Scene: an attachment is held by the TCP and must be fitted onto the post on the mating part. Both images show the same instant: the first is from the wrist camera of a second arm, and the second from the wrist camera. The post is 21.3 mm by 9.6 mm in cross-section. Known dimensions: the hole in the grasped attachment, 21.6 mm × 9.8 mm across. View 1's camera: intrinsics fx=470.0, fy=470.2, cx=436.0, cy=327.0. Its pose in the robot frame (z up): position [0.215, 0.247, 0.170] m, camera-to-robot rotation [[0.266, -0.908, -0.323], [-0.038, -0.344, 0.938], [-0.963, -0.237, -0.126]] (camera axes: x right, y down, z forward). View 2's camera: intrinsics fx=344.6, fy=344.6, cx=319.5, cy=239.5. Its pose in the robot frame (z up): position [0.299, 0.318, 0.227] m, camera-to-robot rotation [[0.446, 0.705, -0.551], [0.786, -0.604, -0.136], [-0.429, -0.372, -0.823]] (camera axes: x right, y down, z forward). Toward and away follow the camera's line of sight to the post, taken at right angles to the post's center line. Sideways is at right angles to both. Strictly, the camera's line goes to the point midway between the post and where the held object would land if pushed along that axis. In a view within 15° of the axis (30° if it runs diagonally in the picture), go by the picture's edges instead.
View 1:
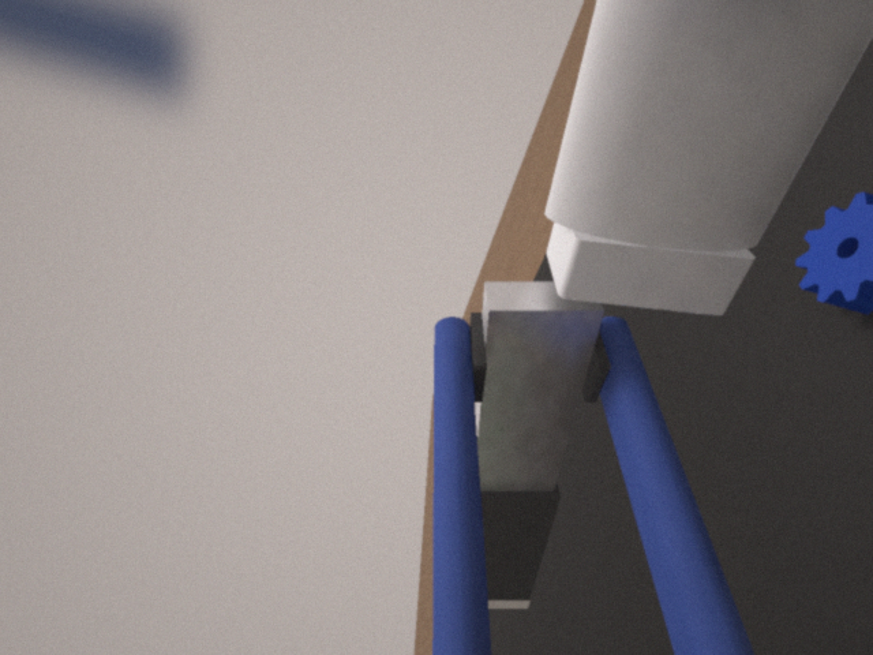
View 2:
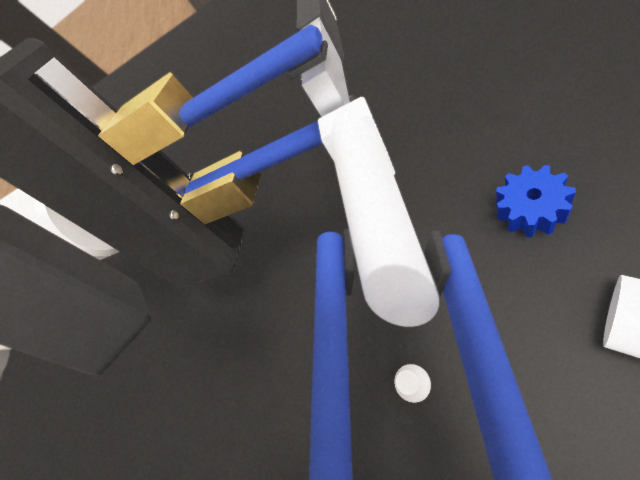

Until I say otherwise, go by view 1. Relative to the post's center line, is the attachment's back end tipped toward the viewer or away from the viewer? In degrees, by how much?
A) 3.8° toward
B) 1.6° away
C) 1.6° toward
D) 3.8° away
D

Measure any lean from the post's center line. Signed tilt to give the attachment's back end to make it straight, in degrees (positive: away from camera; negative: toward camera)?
-3.8°

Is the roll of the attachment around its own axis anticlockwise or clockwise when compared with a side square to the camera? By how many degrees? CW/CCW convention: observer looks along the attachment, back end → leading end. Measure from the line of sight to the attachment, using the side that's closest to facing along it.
anticlockwise, 24.7°

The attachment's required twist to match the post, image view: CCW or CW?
CCW

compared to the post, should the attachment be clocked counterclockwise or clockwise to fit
counterclockwise

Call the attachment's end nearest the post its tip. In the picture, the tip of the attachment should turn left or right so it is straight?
right

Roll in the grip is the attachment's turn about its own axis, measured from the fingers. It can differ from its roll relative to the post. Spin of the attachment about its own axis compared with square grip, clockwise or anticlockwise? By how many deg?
anticlockwise, 27.1°

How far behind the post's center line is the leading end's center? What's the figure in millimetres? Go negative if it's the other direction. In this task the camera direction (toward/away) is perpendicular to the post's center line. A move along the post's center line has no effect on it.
8.1

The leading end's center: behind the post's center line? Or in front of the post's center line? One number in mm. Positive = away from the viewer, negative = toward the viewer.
8.1

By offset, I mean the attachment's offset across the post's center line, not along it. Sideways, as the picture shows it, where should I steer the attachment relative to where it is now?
Further left

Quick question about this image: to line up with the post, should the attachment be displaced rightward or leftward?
It should be displaced leftward.
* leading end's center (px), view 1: (628, 281)
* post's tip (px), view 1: (542, 295)
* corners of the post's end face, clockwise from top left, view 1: (484, 281), (591, 281), (604, 310), (488, 310)
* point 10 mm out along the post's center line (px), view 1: (549, 250)
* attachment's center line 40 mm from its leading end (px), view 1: (722, 43)
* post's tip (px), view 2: (328, 103)
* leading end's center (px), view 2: (355, 138)
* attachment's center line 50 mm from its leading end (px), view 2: (384, 237)
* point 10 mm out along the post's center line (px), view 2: (330, 117)
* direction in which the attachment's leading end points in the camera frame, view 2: [-0.11, -0.77, 0.62]
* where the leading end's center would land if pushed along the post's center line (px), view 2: (354, 136)
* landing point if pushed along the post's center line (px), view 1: (626, 289)
